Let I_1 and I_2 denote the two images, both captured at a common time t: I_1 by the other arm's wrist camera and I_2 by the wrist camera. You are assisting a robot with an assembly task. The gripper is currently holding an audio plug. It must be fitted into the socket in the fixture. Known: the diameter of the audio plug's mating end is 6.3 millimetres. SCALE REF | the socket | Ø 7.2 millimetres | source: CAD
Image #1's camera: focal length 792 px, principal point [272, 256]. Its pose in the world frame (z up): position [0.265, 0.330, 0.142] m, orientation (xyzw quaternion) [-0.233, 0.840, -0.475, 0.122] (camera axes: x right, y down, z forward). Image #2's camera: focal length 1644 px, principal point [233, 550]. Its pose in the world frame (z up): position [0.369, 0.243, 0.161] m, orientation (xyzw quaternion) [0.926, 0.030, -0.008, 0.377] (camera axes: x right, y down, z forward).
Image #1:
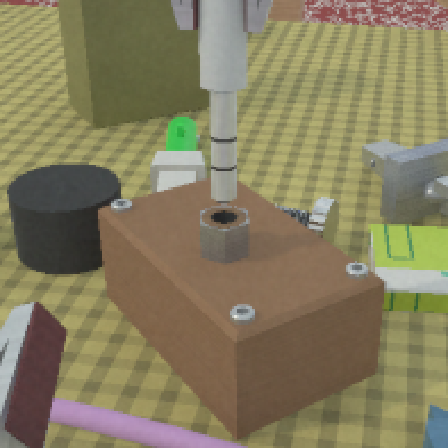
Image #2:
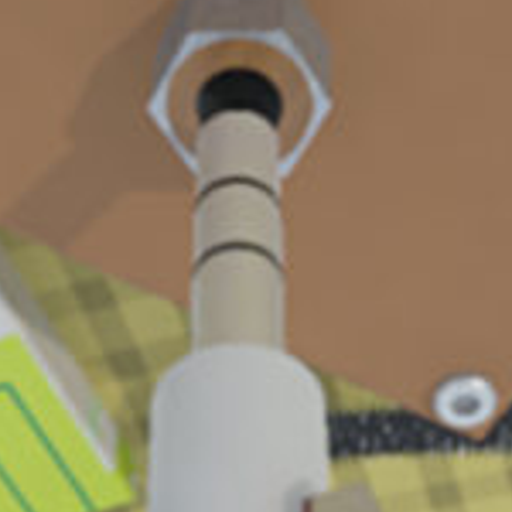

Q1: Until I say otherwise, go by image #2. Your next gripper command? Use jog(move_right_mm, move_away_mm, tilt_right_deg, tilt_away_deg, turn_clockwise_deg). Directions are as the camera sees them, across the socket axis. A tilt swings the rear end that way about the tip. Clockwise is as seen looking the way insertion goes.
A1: jog(0.0, -0.1, -2, -5, 0)
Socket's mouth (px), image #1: [224, 217]
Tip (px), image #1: [223, 200]
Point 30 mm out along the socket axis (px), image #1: [222, 108]
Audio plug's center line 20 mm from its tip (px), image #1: [223, 125]
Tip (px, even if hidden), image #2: [237, 139]
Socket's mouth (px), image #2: [239, 106]
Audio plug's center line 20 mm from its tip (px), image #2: [237, 308]
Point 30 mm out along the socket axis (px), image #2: [223, 331]
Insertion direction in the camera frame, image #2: [0.04, -0.70, 0.72]
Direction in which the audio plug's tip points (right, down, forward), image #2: [0.00, -0.76, 0.65]
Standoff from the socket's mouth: 5 mm
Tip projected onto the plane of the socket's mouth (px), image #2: [239, 107]
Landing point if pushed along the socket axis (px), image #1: [224, 217]
